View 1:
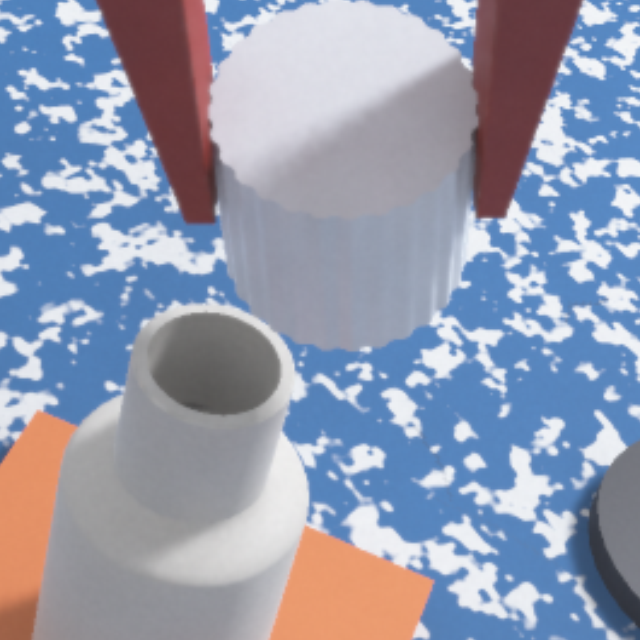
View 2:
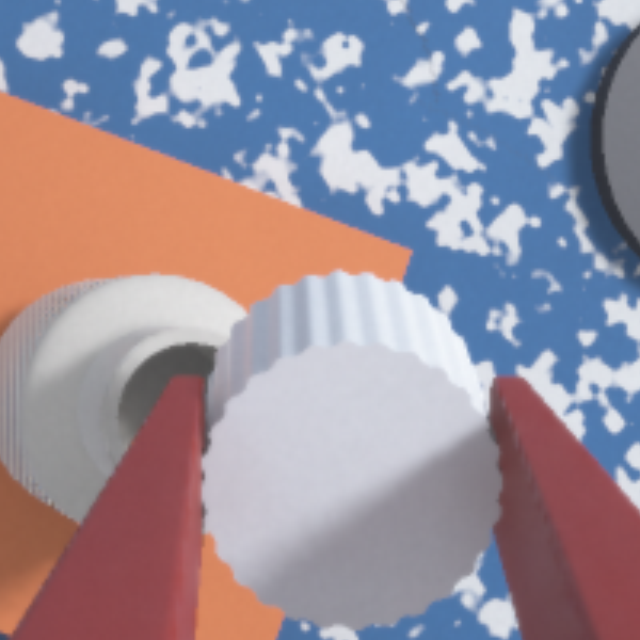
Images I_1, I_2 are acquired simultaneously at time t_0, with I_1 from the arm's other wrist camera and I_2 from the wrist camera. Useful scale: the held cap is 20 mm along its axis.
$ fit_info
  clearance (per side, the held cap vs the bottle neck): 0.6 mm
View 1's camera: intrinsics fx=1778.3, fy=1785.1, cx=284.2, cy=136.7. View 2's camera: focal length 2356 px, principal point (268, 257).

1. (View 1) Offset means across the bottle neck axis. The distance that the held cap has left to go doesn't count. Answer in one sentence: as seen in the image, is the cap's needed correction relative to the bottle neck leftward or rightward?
Its needed correction is leftward.

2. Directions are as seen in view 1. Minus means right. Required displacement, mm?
9 mm

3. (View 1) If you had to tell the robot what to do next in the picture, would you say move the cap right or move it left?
I'd say move it left.

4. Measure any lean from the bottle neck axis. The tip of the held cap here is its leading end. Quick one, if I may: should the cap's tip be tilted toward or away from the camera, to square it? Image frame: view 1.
Toward

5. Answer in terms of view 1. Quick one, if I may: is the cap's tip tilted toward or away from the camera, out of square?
Away

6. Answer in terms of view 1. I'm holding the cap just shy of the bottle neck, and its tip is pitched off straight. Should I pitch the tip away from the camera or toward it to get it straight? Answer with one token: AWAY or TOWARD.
TOWARD

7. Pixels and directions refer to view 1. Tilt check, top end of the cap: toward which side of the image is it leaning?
Left

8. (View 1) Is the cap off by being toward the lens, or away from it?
Away from the lens, 3 mm.

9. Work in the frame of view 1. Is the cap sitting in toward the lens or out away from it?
out

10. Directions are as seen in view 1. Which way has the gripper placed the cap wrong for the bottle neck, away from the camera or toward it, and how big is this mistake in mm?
Away from the camera, 3 mm.
